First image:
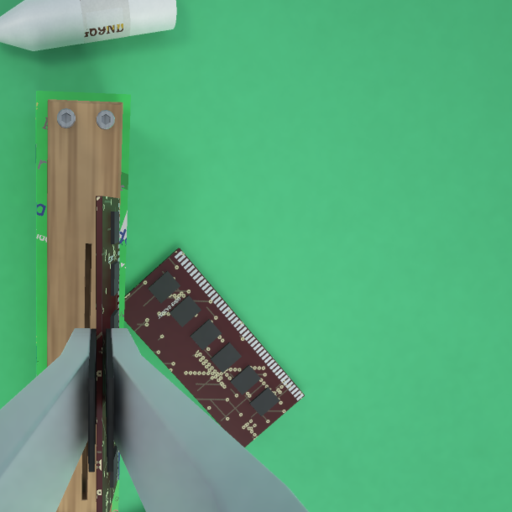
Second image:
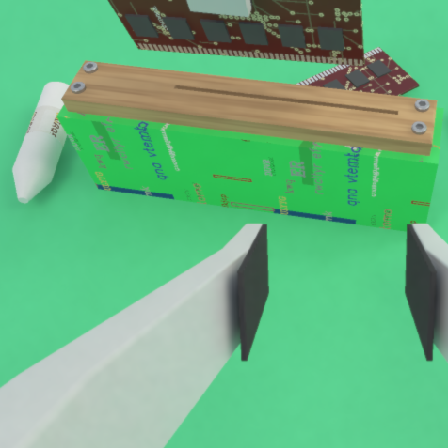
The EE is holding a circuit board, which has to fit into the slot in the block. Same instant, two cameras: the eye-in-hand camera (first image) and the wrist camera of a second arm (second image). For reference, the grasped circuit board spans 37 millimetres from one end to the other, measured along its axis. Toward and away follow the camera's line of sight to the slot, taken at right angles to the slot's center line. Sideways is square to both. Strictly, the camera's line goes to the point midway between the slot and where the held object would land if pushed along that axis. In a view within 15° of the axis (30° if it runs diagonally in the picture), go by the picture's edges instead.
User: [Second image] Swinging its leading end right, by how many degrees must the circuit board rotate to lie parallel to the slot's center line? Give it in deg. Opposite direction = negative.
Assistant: -6
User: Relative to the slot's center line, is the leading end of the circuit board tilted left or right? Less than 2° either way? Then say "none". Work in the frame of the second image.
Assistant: Right
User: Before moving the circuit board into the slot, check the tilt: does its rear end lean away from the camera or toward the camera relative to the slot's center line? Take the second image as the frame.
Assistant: Toward
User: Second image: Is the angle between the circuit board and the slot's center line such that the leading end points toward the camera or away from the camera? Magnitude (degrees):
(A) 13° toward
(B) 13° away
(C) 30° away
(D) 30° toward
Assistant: B
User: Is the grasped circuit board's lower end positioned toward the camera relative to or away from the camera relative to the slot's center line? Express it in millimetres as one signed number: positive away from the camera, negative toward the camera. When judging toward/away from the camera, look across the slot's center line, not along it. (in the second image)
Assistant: +12.5
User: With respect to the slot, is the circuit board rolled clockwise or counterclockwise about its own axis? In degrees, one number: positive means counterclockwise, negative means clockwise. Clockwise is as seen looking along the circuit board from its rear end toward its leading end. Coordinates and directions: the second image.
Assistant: +1
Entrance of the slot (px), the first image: (86, 378)
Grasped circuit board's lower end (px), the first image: (116, 344)
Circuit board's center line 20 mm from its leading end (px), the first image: (108, 360)
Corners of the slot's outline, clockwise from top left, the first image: (85, 249), (91, 249), (87, 495), (81, 495)
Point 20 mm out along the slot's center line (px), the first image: (92, 397)
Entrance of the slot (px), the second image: (284, 99)
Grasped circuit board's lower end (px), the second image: (249, 56)
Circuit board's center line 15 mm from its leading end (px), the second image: (240, 30)
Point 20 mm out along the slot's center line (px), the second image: (279, 58)
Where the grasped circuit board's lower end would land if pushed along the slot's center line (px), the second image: (253, 81)
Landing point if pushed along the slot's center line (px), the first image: (111, 335)
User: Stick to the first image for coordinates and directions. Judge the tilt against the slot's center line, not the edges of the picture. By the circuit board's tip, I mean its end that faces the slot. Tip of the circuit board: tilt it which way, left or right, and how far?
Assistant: 13° to the left
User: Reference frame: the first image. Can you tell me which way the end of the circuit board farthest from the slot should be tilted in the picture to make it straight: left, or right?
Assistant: Right
